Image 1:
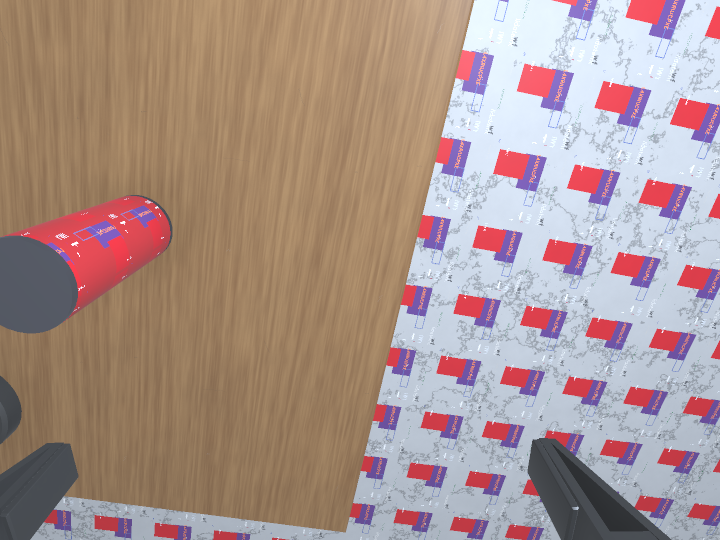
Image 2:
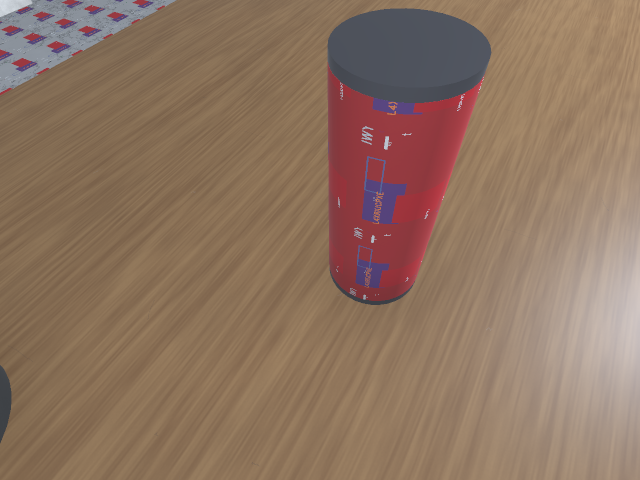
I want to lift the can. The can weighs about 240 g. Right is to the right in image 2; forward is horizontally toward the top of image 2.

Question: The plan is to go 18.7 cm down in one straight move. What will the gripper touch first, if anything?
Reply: Nothing
